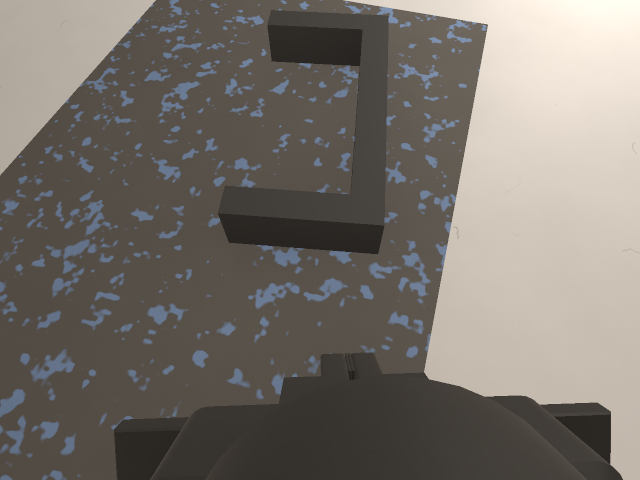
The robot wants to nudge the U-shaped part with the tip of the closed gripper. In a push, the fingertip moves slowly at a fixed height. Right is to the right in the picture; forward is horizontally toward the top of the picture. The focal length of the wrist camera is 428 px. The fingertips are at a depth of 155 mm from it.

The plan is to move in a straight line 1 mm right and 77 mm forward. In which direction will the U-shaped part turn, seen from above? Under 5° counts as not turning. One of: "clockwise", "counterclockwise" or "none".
none

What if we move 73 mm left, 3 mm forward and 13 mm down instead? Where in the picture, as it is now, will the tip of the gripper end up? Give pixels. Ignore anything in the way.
(161, 378)
